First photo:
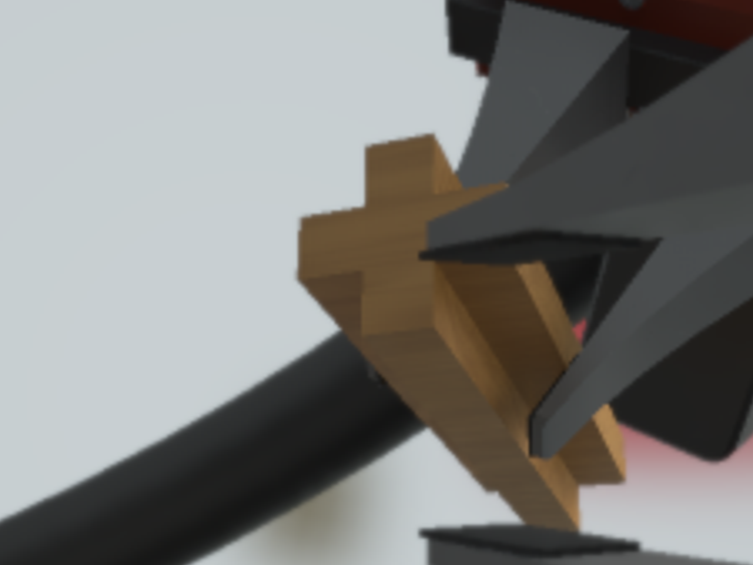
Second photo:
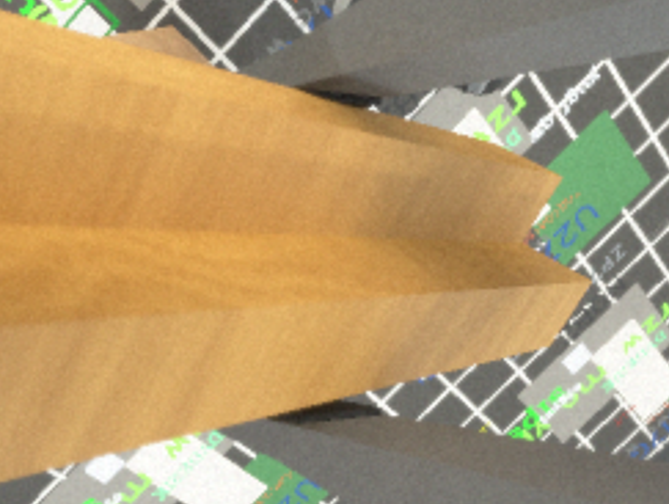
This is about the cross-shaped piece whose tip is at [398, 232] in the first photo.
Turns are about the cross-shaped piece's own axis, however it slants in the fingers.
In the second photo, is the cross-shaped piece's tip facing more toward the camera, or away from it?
away
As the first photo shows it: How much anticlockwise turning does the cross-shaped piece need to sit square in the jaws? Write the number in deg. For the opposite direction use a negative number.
-31
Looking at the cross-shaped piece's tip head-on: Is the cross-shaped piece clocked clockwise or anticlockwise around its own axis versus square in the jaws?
anticlockwise
